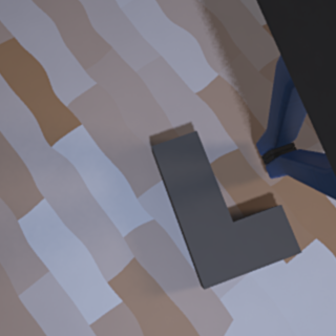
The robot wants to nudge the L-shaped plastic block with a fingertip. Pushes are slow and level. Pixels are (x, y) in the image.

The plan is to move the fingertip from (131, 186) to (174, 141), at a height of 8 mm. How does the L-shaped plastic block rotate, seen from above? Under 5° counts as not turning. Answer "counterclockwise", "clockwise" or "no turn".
clockwise
